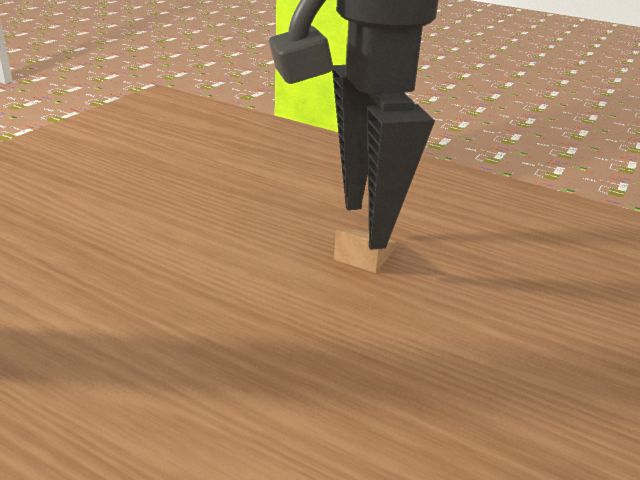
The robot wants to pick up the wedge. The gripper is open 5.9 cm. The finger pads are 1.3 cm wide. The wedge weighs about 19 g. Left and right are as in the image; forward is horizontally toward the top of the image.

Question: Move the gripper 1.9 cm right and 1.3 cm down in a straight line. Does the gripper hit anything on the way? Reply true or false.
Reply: false
